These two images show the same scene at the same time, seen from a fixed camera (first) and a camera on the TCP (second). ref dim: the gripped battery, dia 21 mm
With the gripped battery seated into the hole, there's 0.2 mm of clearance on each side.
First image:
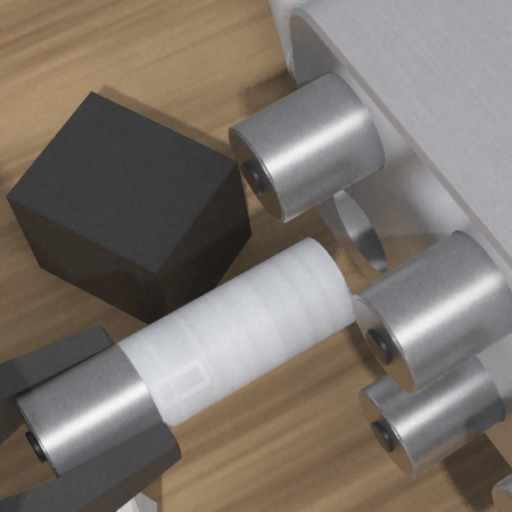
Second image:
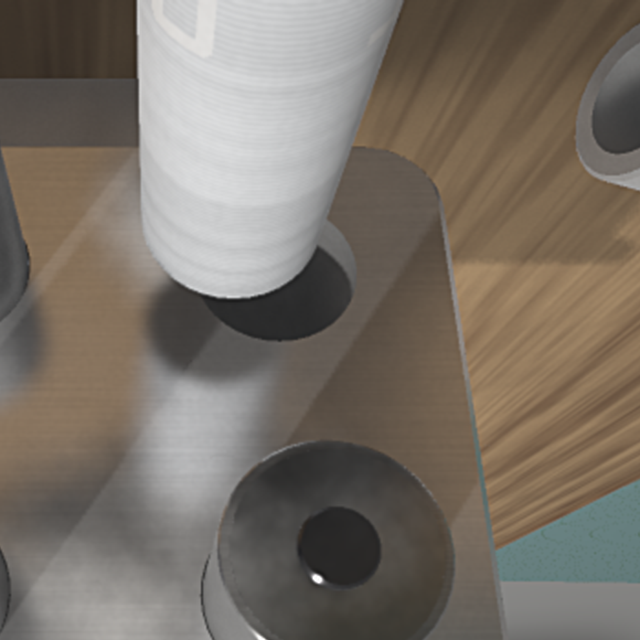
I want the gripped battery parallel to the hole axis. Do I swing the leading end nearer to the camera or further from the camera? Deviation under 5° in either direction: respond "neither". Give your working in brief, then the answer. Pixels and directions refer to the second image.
If it were straight, the gripped battery would be seen about 36° from end-on
It's seen about 34° from end-on
Its back end leans 36 - 34 = 2° nearer to the camera, so its leading end points further from the camera
Final answer: neither
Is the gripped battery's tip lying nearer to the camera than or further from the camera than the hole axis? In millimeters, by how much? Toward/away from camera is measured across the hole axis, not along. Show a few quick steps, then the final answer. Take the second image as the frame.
The second image: leading end at [230, 219], hole at [275, 268]
The first image: leading end at [331, 279], hole at [360, 230]
Let g be the gap along the axis, d the offset away from the second image's camera, and s the offset to the right in the second image
s ≈ -6.6 mm
In the second image it looks 4.3 mm out along the axis: 0.55 g + 0.83 d + 0.04 s = 4.3
In the first image it looks 10.7 mm out along the axis: 0.97 g + 0.25 d + 0.06 s = 10.7
Solving: g = 12.1 mm, d = -2.5 mm
Final answer: nearer, 2.5 mm
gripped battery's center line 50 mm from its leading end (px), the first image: [127, 395]
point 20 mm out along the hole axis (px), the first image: [284, 276]
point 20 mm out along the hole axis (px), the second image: [300, 168]
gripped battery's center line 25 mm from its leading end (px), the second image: [256, 60]
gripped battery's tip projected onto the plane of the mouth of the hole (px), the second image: [222, 275]
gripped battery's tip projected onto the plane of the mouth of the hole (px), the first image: [378, 251]
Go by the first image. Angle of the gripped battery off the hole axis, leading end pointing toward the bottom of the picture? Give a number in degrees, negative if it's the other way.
1
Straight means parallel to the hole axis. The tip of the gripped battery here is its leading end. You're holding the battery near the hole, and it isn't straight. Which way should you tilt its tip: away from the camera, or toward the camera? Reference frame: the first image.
toward
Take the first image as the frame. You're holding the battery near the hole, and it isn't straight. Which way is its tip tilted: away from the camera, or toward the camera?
away
